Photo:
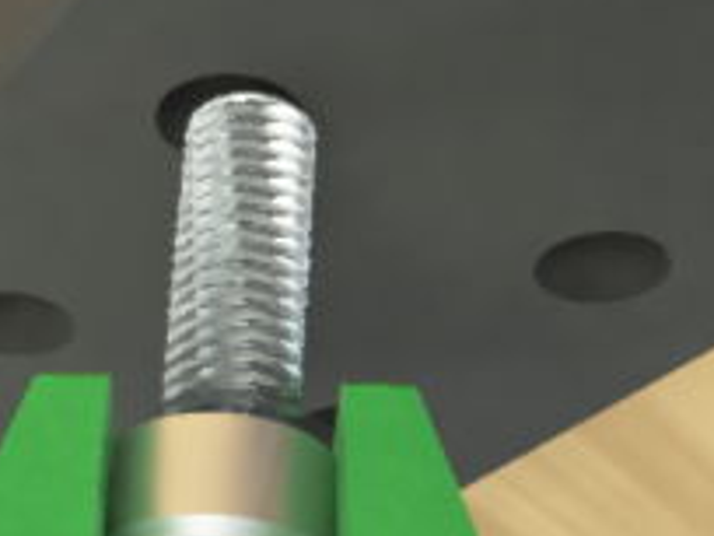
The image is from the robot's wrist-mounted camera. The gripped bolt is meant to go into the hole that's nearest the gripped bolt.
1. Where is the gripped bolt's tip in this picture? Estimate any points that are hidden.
(251, 128)
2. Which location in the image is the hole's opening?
(230, 120)
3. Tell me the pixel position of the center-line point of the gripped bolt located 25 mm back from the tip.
(222, 504)
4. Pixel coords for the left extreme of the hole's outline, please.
(154, 118)
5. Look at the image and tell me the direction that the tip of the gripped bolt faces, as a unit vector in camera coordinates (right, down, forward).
[0.07, -0.82, 0.57]
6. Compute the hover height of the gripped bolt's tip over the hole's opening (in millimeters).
1.2 mm
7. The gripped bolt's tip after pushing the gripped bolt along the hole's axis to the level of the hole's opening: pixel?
(252, 112)
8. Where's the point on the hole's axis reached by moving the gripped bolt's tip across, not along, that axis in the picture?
(229, 136)
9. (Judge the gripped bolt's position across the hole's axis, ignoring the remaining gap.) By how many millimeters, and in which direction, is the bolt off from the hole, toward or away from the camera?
0.9 mm toward the camera
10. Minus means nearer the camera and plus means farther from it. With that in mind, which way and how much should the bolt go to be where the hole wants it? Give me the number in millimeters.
+0.9 mm
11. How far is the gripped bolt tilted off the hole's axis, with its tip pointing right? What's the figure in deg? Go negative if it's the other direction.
2.5
